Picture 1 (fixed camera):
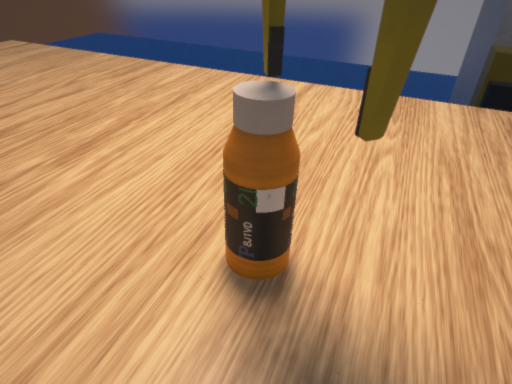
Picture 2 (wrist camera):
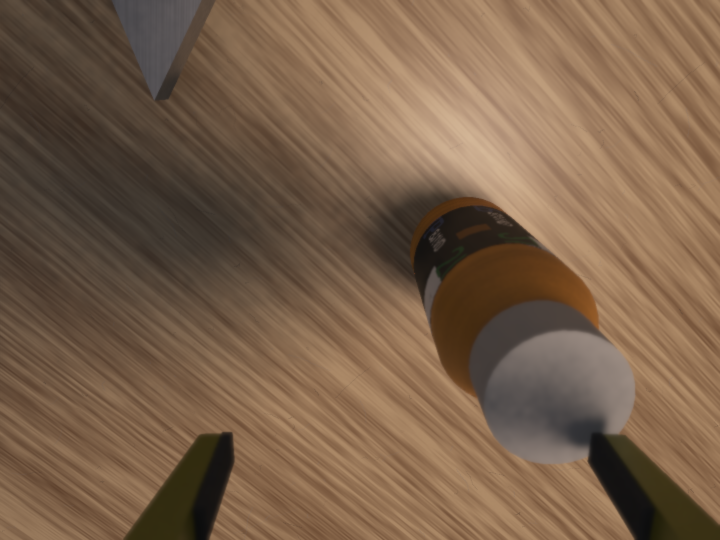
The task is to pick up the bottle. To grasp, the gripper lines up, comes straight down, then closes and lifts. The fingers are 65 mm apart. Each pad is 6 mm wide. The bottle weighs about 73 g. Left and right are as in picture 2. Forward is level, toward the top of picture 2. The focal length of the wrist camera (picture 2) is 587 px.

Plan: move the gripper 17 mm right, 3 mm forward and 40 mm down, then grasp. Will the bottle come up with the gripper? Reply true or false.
true

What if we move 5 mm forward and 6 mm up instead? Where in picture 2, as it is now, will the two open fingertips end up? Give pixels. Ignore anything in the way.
(225, 440) and (605, 441)

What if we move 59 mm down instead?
(276, 321) and (509, 321)

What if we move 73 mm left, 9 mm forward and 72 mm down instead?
(32, 276) and (252, 277)

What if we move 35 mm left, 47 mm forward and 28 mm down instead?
(76, 167) and (395, 168)

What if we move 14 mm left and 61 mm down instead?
(226, 319) and (457, 319)
